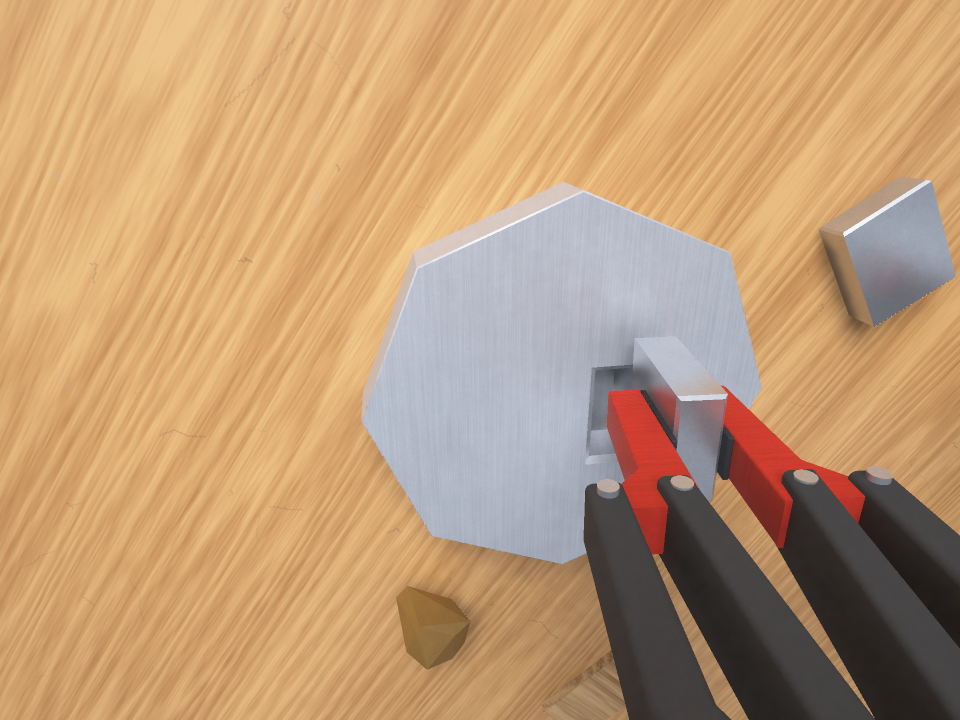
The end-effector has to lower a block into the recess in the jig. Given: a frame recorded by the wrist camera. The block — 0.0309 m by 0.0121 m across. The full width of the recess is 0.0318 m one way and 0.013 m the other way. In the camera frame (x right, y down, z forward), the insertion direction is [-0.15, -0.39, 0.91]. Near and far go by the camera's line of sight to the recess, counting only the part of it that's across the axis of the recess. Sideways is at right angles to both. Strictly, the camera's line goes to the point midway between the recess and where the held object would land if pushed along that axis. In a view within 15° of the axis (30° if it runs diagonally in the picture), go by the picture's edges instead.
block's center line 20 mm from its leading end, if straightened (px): [680, 414]
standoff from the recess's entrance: 7.0 mm

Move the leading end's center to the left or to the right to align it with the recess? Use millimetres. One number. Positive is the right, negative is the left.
-15.5
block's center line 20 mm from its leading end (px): [671, 414]

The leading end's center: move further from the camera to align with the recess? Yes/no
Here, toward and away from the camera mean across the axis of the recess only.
yes

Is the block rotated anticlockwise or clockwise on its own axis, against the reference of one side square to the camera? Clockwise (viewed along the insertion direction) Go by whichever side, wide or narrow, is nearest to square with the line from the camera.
clockwise
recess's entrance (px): [613, 415]
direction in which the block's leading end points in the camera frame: [-0.02, -0.40, 0.92]
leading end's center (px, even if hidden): [650, 383]

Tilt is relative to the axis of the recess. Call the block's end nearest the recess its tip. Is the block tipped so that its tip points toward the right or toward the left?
Its tip points toward the right.

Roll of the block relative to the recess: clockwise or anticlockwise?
anticlockwise
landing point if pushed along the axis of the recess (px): [641, 373]
